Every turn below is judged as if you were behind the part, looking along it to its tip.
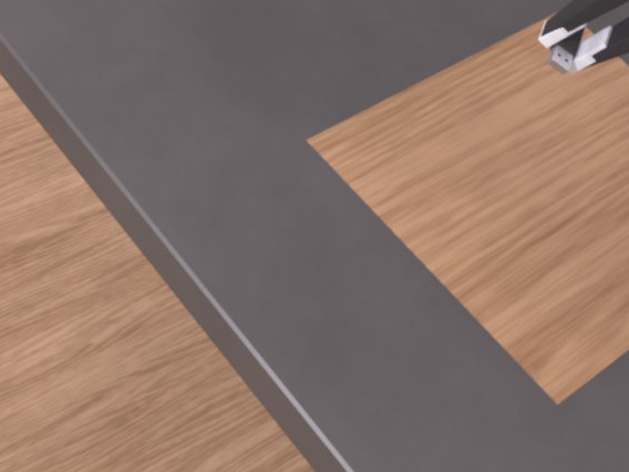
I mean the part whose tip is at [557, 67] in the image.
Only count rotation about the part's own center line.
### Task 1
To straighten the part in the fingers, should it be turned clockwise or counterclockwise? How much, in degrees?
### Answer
counterclockwise, 9°
